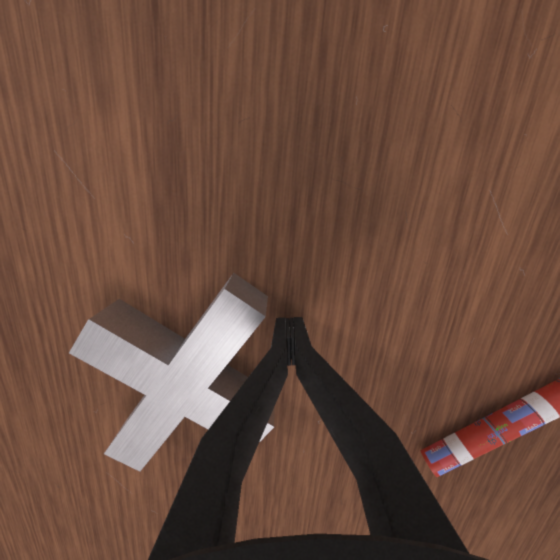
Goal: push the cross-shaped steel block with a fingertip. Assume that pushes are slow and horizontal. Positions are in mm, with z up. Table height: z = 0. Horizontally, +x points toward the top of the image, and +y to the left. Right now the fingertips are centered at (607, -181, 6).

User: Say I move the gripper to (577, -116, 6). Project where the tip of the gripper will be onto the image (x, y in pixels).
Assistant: (179, 374)

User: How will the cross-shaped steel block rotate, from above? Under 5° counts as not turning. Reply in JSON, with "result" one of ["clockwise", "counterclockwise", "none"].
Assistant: {"result": "none"}
